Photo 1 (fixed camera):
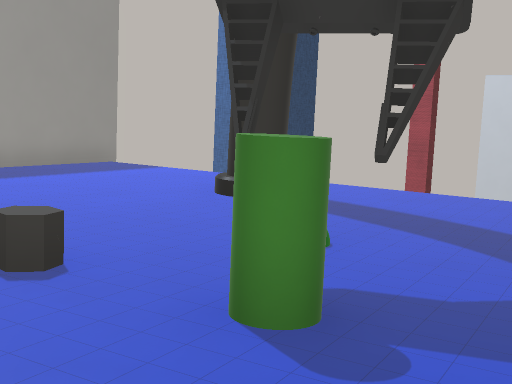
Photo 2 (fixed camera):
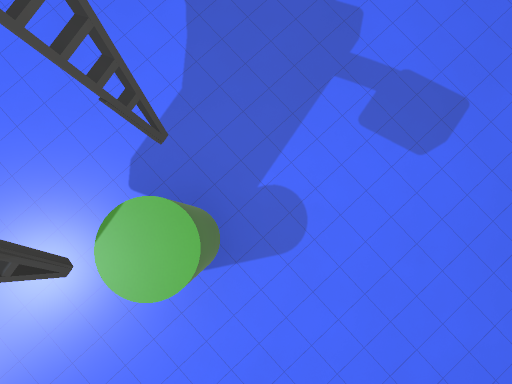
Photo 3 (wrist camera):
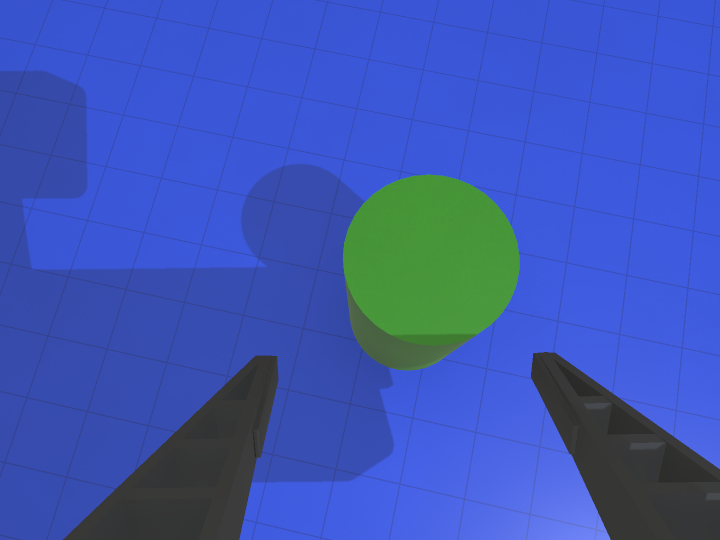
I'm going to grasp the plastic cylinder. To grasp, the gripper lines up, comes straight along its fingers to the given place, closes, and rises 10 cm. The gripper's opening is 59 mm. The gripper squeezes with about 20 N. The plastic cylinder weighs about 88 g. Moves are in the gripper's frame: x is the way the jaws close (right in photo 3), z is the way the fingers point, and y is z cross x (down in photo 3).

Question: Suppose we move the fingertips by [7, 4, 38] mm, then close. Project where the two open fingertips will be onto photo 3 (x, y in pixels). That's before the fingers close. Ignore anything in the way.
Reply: [317, 312] and [518, 310]

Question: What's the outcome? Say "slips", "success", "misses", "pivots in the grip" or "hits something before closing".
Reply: success

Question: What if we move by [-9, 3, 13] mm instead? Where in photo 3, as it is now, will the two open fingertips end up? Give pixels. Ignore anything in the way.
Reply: [250, 352] and [482, 350]

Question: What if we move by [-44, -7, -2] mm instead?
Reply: [78, 348] and [340, 345]
